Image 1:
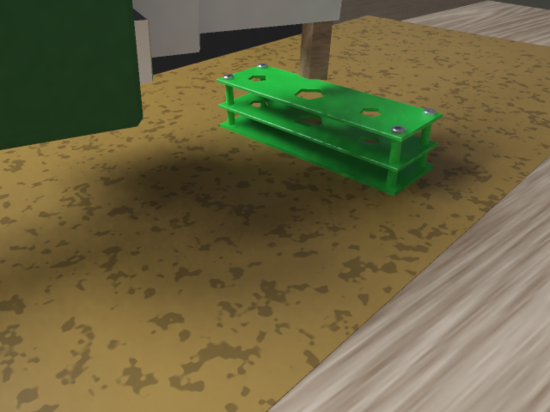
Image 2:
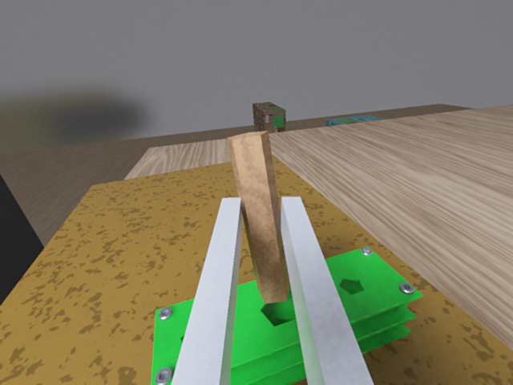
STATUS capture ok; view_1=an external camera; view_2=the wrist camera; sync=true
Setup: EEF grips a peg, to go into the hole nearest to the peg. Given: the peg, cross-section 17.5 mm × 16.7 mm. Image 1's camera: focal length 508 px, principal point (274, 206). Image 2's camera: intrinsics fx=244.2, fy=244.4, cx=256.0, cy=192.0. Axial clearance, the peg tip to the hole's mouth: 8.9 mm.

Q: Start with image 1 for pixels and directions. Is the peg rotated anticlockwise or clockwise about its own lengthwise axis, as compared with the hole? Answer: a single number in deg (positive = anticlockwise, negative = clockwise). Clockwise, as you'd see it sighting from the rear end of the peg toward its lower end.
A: -17
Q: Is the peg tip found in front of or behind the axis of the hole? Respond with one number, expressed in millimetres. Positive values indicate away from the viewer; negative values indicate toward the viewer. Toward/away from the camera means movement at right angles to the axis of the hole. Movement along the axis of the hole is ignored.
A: 3.6
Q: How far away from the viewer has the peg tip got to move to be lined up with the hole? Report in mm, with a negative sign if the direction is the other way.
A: -3.6
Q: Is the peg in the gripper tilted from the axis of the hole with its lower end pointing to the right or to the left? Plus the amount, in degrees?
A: Left, 3 degrees
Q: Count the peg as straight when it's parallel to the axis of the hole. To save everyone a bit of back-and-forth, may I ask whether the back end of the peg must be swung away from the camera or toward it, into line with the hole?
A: Toward
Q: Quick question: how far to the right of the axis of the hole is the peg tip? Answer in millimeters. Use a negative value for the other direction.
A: 2.3
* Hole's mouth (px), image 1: (309, 93)
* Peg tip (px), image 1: (314, 77)
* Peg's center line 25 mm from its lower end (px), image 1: (318, 32)
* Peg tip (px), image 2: (274, 291)
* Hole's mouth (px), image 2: (279, 309)
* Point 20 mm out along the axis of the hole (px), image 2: (277, 281)
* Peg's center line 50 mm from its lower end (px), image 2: (258, 201)
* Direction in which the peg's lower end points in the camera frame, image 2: [0.16, 0.93, 0.34]
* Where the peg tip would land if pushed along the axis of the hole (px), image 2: (275, 303)
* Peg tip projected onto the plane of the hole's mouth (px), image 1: (313, 91)
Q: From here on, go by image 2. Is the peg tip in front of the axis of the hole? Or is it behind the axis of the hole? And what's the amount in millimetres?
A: Behind, 3.9 mm
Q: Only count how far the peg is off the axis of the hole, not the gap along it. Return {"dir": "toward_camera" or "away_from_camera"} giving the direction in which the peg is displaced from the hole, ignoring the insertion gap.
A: {"dir": "away_from_camera"}
